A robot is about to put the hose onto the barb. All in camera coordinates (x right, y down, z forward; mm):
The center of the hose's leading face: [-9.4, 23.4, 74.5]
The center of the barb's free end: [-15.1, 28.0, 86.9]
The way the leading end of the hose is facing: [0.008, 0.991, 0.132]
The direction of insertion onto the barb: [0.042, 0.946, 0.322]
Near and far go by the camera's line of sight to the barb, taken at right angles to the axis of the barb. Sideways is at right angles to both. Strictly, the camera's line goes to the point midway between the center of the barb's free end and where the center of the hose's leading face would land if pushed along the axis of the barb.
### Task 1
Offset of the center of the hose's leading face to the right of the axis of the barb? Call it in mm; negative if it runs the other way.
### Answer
+3.8

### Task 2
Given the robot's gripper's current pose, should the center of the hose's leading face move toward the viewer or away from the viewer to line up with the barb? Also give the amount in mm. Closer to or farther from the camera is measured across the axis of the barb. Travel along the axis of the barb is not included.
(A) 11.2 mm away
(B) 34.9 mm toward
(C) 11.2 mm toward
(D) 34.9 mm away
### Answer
A

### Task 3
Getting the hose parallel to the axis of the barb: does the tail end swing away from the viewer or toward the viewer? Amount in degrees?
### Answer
Toward, 11 deg

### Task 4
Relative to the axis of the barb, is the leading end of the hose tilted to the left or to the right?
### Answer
Left
